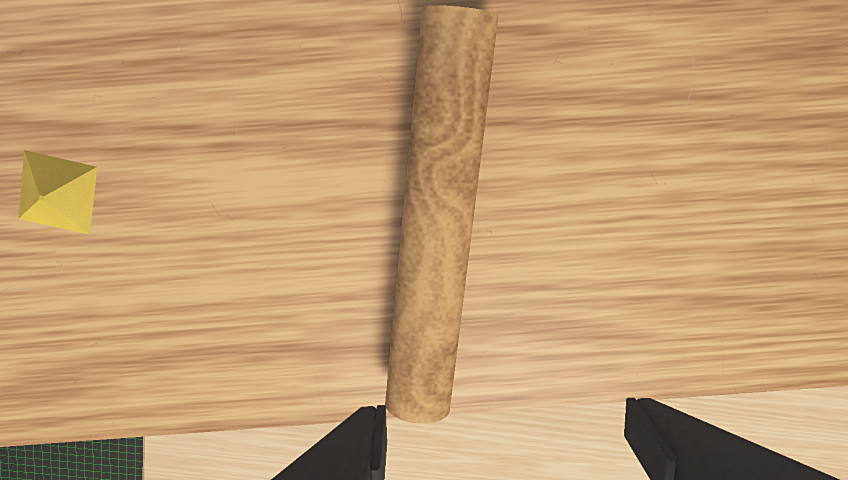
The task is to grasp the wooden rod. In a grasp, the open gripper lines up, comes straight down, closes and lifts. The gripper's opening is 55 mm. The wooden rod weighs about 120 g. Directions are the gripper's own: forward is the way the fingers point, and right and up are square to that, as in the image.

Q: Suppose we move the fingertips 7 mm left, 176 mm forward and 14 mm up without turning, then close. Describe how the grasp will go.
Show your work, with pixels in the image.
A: Open fingertips: [386, 211] and [494, 208]
Their height above the table: 18 mm
Way in: clear.
The fingers overlap it by 18 mm from their tips.
Width at the pads: 36 mm
Once gripped, the pads press on it about 10° from head-on.
Weight: about 120 g
Center of mass: [437, 224], 7 mm horizontally from the middle of where it's gripped
The pads can hold that.
Answer: It's held firmly, and lifts cleanly.

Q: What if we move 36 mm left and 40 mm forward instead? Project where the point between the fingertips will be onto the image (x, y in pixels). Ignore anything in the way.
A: [364, 351]
